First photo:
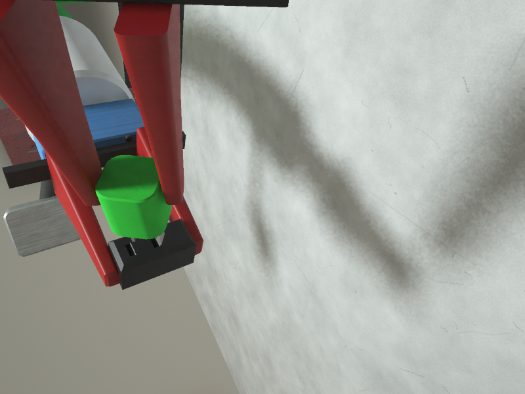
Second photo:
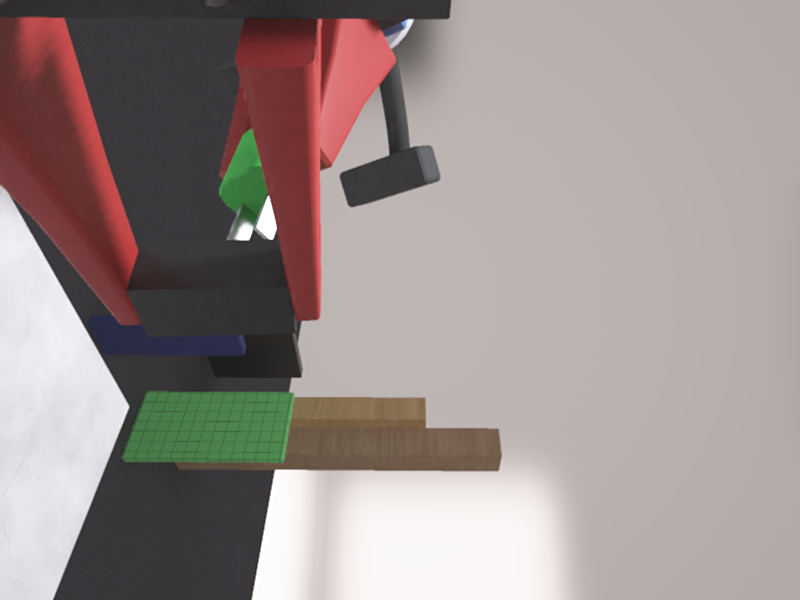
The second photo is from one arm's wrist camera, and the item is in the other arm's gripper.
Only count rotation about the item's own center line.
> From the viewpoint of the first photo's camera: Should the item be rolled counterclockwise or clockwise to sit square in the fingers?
counterclockwise

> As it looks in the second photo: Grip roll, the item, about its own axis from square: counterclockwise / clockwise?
counterclockwise

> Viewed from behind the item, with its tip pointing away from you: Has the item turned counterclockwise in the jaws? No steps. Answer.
no
